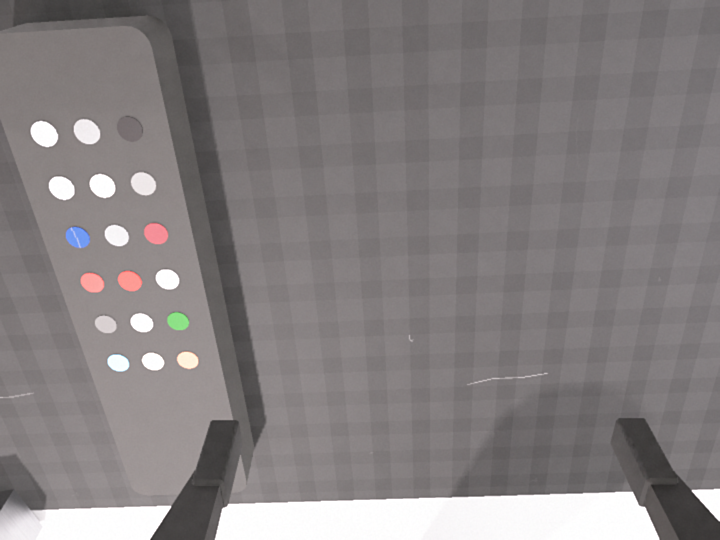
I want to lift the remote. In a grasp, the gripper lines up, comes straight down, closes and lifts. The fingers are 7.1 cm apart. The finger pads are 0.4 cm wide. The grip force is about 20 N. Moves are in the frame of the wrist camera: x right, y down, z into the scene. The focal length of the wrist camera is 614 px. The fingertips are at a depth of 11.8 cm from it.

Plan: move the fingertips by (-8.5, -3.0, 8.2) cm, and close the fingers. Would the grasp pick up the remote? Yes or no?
Yes
